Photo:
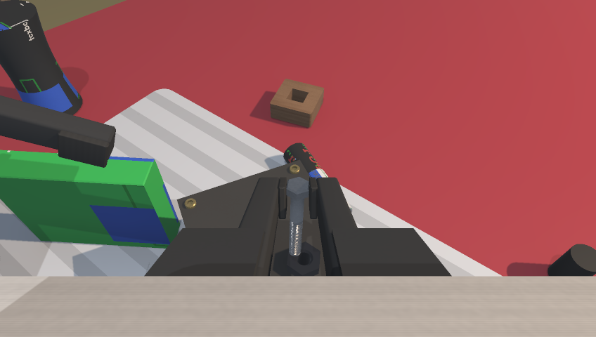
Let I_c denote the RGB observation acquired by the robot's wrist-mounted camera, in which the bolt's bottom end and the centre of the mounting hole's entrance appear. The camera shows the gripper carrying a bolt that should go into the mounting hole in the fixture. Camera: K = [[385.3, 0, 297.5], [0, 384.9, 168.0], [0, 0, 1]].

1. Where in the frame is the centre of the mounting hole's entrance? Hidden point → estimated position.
[303, 257]
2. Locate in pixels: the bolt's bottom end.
[294, 251]
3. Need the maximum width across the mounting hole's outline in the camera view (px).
14
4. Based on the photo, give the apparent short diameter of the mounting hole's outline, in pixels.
13
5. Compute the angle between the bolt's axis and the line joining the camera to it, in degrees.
37
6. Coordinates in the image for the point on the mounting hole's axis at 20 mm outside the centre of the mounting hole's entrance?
[305, 233]
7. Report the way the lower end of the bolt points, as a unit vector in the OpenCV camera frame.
[-0.04, 0.76, 0.65]
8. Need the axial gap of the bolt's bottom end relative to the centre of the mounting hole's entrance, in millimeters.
7.3
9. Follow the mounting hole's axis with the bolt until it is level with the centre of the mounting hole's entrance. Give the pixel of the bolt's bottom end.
[294, 259]
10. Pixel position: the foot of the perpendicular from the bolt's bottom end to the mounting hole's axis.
[304, 249]
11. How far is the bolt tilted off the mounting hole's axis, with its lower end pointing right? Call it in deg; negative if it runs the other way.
0
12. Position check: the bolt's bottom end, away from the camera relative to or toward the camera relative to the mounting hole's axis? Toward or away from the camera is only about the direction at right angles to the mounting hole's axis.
toward
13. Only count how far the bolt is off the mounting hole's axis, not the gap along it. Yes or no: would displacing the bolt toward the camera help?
No
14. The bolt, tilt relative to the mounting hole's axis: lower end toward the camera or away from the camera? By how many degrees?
9 degrees toward
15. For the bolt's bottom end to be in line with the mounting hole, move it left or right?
right
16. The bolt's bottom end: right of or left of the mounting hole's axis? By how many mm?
3.9 mm left
